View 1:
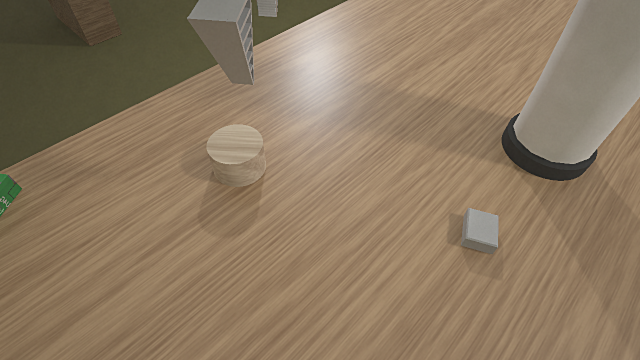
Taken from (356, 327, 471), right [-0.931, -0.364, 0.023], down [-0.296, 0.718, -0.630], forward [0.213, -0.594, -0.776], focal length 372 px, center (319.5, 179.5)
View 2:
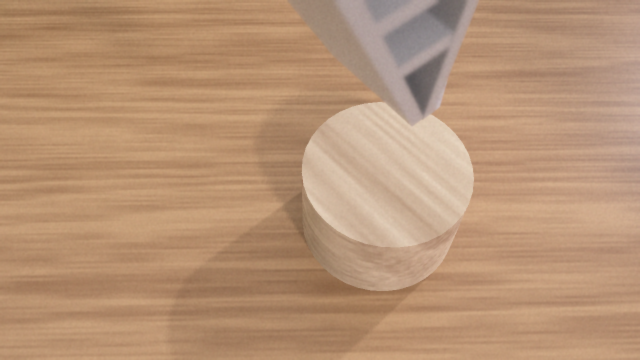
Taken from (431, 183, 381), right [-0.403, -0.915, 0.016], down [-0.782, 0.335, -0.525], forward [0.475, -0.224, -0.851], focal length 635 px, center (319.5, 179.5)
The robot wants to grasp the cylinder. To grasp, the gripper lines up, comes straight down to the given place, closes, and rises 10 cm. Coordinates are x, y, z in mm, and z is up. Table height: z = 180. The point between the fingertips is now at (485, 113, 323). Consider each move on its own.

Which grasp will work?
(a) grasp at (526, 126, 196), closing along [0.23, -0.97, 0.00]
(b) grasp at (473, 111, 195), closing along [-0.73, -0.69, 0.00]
(a)
